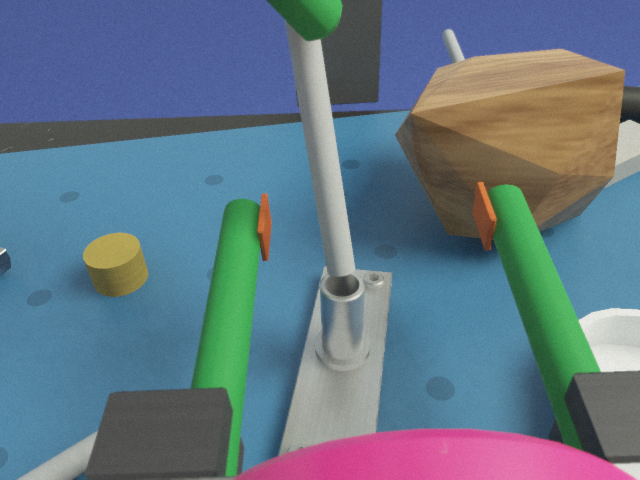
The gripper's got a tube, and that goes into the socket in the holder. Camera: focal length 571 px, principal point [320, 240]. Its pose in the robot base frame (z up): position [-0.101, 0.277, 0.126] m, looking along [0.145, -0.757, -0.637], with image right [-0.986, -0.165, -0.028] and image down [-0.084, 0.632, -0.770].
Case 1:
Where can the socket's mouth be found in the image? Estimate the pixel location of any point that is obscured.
[342, 284]

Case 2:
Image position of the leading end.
[341, 270]

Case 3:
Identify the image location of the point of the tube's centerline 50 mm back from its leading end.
[307, 58]

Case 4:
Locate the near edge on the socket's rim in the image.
[342, 296]

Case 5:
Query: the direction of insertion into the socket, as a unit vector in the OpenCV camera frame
[0.03, 0.77, 0.64]

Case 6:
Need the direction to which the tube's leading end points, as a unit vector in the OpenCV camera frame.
[0.16, 0.93, 0.32]

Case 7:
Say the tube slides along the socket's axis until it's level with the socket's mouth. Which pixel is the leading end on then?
[341, 286]

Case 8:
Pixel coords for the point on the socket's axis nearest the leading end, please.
[342, 268]

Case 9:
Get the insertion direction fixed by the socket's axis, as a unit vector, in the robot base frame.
[0.00, 0.00, -1.00]

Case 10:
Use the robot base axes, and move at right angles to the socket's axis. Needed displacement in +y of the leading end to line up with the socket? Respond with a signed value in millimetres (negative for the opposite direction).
-0.8

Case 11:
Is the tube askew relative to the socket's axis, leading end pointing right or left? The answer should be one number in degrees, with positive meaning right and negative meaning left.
+8

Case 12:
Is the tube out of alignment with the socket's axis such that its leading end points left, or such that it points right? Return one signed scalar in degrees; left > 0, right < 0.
-8

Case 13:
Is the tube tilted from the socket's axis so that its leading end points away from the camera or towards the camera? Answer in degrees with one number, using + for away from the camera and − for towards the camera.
-20

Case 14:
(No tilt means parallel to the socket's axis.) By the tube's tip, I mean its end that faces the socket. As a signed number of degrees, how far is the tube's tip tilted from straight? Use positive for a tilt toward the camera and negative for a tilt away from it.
+20°

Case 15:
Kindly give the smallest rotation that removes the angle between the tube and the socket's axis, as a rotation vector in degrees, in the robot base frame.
[-19, -11, 0]

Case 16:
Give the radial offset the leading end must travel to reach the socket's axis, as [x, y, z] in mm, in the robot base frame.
[-0.1, -0.8, 0.0]
